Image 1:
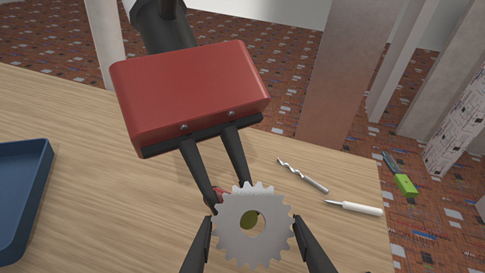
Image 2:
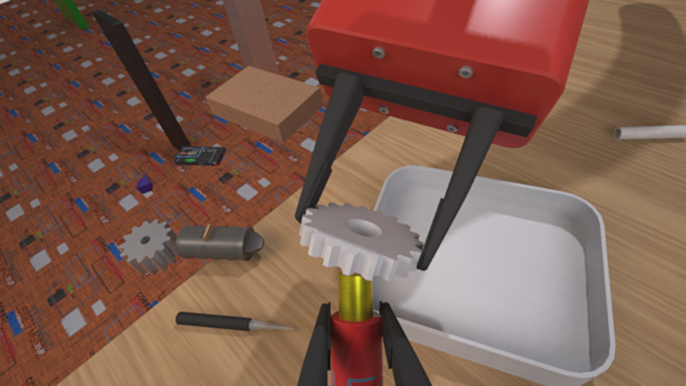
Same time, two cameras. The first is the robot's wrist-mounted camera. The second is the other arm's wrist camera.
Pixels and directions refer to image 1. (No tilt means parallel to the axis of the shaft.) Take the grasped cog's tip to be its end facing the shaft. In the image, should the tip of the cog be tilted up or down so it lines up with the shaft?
up

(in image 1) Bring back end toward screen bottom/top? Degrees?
Toward screen bottom, 14°

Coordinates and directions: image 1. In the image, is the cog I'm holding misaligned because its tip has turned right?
Yes

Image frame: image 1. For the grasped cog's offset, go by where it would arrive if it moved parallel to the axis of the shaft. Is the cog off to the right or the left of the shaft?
It's off to the left.

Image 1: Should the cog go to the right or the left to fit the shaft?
It should go to the right.

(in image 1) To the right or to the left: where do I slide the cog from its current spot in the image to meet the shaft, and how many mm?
To the right, 1.6 mm
